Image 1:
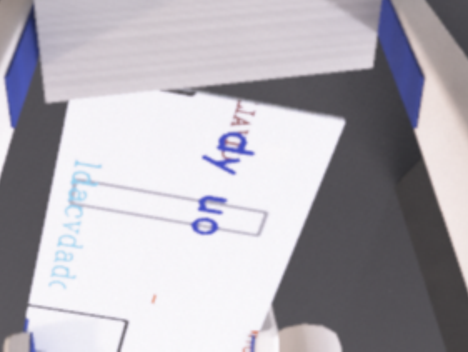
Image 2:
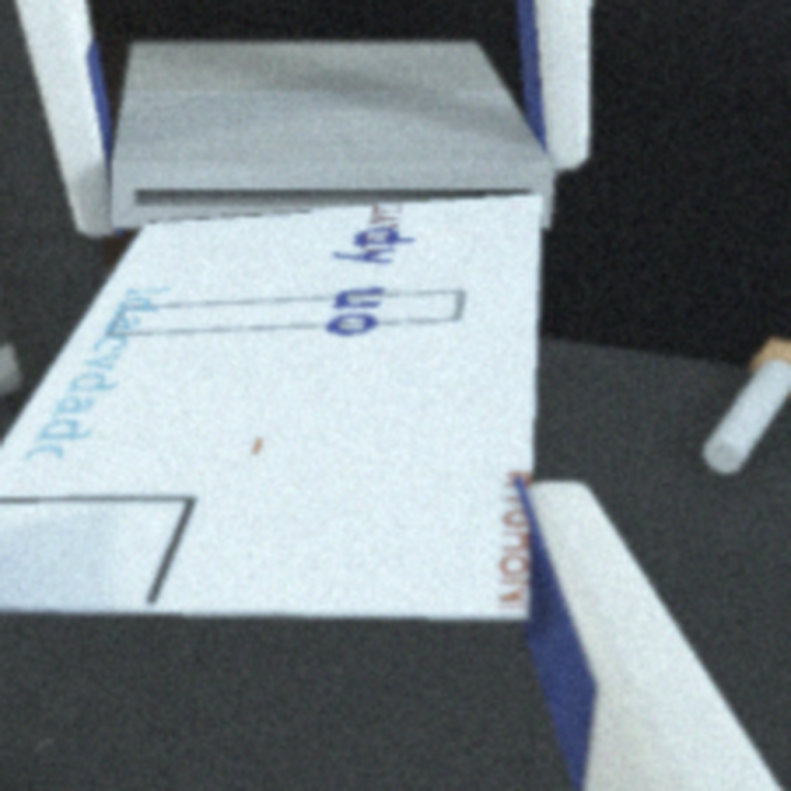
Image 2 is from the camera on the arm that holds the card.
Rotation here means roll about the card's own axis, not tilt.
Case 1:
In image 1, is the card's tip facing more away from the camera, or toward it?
toward
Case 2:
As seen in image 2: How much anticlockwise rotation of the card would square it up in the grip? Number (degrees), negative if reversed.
-10
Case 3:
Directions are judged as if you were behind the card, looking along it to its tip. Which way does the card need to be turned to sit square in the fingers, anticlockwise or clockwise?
clockwise
